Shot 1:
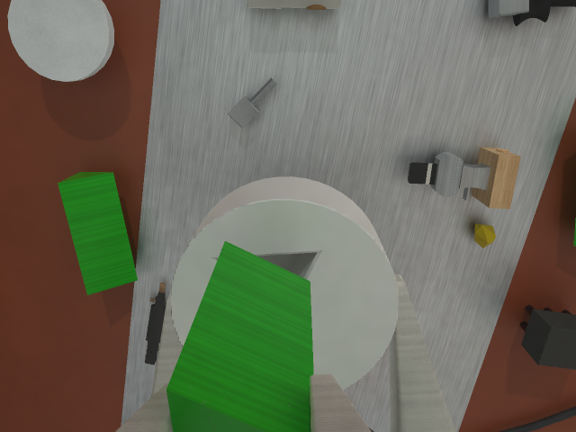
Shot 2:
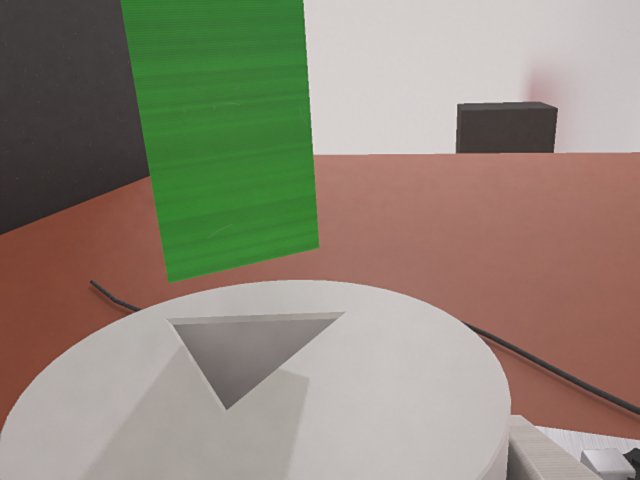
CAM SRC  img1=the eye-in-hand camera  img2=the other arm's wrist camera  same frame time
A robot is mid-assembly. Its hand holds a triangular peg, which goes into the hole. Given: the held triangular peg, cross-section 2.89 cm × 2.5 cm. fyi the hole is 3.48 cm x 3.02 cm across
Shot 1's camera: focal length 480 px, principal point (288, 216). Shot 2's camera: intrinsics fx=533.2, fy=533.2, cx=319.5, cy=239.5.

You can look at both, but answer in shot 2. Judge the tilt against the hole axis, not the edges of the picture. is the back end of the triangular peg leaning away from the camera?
no

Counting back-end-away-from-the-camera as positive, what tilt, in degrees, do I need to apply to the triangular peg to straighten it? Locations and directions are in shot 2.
2 degrees

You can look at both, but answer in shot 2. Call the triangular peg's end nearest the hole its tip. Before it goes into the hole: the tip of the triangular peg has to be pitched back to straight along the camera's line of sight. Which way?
Toward the lens

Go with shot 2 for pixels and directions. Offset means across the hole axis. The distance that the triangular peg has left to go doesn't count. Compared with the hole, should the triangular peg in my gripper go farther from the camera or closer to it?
It should go closer to the camera.

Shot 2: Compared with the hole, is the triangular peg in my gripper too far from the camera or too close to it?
It's too far from the camera.

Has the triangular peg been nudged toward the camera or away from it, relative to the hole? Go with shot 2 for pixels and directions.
Away from it

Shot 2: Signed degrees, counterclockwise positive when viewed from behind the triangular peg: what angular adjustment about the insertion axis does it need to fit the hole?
+32
